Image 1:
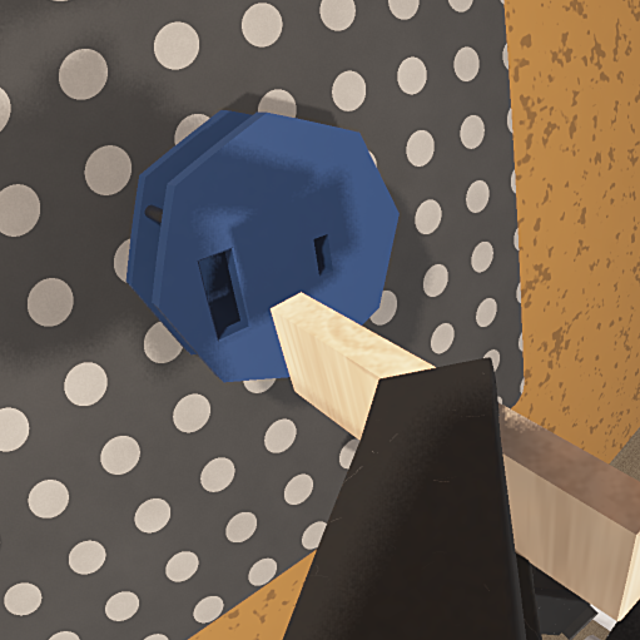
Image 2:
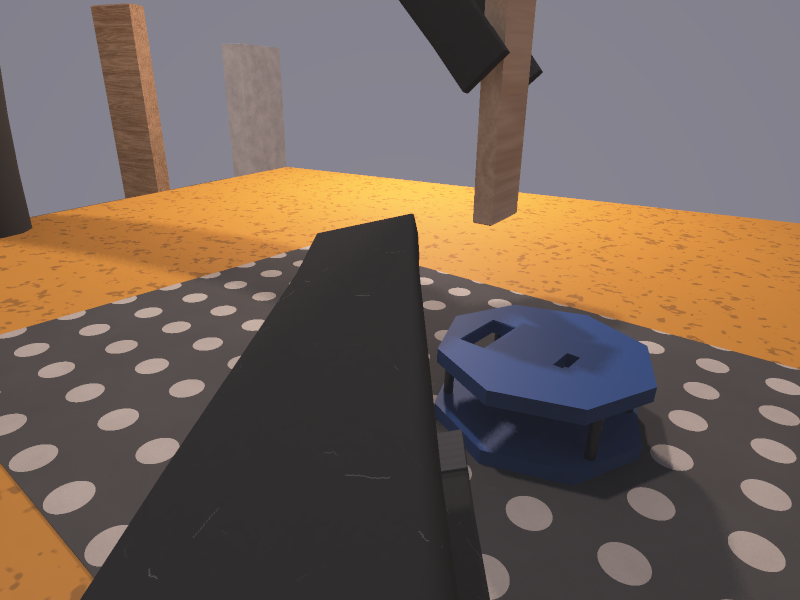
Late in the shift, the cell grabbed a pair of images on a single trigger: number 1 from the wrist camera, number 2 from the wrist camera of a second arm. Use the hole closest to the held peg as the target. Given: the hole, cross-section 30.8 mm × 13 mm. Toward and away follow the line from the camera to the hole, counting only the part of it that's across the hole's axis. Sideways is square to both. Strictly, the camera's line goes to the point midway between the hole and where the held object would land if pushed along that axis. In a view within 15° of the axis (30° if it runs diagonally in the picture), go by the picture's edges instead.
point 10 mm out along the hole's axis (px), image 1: (237,302)
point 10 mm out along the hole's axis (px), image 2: (490,315)
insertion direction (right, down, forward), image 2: [-0.03, 0.92, 0.39]
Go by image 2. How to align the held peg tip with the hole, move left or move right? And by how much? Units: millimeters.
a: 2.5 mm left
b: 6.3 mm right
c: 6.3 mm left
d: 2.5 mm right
d
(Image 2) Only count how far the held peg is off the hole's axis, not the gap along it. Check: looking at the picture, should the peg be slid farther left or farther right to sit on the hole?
Farther right
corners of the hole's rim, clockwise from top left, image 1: (199,261), (232,248), (249,326), (219,340)
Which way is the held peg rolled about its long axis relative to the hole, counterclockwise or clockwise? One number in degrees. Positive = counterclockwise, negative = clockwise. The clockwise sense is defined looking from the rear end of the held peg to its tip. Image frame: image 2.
4.9
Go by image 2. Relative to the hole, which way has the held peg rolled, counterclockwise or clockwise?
counterclockwise
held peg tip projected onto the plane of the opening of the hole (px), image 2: (484,326)
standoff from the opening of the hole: 58.9 mm
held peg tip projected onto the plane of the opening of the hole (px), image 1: (208,289)
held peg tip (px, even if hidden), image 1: (296,342)
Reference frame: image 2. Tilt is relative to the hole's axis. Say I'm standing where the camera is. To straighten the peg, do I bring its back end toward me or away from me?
Away
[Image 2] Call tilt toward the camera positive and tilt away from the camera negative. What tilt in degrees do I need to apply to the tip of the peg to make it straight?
+2.1°
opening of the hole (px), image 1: (225,295)
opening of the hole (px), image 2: (488,333)
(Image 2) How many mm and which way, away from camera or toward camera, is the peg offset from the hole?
6.9 mm away from the camera.
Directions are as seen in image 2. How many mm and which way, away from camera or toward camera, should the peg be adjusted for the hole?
6.9 mm toward the camera.
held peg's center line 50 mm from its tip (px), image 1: (418,422)
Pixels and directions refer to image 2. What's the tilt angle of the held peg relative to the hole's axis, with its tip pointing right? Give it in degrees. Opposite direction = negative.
1.3
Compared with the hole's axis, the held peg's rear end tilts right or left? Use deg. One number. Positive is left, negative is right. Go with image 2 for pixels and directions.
1.3
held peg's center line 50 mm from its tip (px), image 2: (503,109)
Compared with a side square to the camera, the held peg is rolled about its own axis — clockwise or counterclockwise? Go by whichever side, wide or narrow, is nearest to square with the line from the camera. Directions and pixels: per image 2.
clockwise
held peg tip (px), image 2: (495,218)
